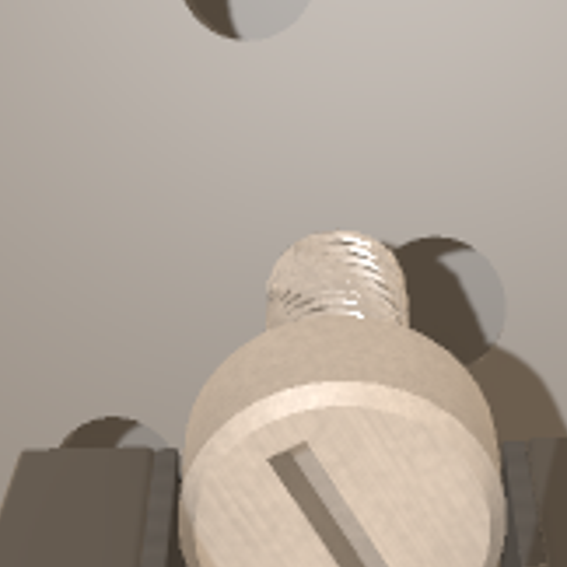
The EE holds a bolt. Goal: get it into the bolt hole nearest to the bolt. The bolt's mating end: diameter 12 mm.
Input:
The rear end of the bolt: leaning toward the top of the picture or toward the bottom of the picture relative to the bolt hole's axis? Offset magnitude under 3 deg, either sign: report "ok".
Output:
down
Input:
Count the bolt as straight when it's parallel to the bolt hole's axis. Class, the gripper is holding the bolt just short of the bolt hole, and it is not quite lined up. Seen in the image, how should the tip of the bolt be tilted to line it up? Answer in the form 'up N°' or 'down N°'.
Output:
down 20°
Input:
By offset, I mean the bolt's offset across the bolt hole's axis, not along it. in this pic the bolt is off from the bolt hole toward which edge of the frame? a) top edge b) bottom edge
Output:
a
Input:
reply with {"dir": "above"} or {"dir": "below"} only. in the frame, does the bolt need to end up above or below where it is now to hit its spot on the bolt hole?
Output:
{"dir": "below"}
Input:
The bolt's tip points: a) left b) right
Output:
a
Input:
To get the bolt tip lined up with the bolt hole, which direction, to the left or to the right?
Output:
right
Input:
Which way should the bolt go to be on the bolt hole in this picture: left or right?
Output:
right
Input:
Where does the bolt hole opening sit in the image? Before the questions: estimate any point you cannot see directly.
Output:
(435,307)
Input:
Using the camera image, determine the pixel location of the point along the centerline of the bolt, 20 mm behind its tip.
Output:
(339,407)
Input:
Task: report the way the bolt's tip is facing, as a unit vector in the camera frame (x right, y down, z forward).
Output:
[-0.01, -0.54, 0.84]
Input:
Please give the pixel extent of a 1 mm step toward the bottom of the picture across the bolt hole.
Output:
11.2
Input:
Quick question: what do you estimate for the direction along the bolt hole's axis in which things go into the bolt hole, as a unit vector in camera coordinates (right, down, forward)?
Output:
[0.13, -0.21, 0.97]
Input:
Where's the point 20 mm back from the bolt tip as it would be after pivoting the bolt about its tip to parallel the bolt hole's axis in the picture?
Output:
(303,318)
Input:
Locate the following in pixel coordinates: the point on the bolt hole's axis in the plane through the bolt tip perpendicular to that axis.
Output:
(424,322)
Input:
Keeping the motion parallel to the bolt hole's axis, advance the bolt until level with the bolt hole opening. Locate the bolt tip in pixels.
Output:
(352,277)
